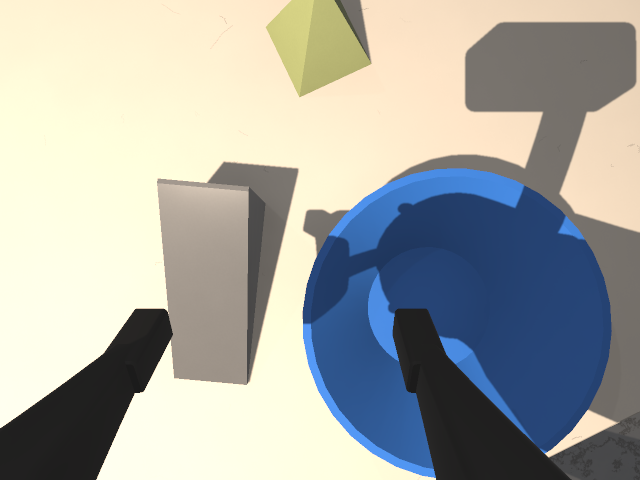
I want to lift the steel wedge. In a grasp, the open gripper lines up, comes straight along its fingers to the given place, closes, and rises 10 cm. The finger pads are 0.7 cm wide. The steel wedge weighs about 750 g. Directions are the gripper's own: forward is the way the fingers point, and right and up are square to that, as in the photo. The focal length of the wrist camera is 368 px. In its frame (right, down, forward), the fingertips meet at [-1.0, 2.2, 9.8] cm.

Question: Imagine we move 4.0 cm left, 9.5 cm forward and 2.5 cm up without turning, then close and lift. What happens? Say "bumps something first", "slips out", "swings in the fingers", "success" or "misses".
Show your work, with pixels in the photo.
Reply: Open fingertips: [148, 144] and [275, 144]
Their height above the table: 3.2 cm
Way in: clear.
Between the pads: nothing. They close 0.6 cm to the side of it.
Answer: misses
